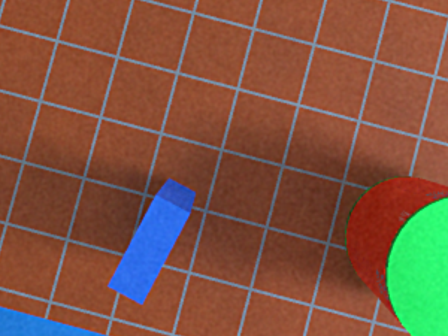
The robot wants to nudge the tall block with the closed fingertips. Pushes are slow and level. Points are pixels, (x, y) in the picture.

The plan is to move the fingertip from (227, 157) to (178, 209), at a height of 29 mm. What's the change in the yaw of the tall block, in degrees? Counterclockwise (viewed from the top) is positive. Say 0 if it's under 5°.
0
